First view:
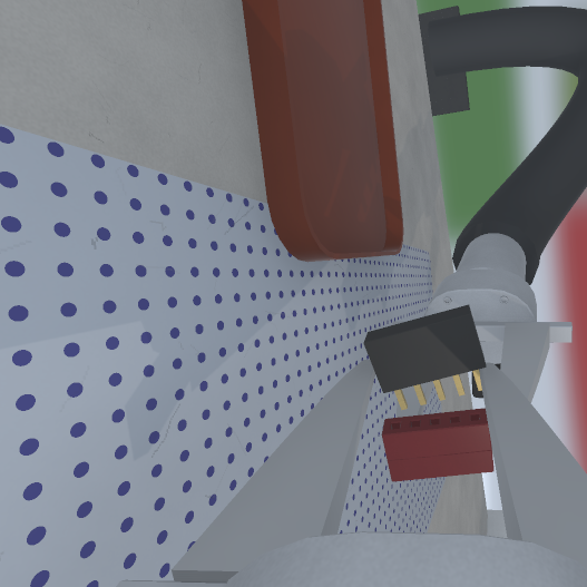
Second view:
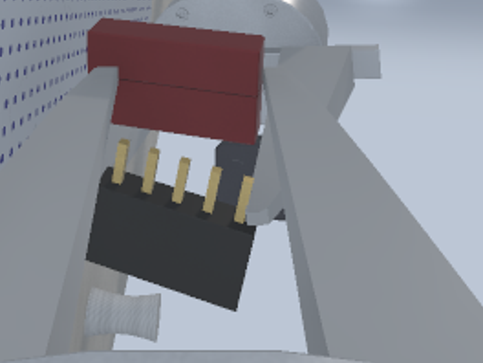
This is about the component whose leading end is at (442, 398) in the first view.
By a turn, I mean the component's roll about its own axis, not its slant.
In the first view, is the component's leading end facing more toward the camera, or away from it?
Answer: away
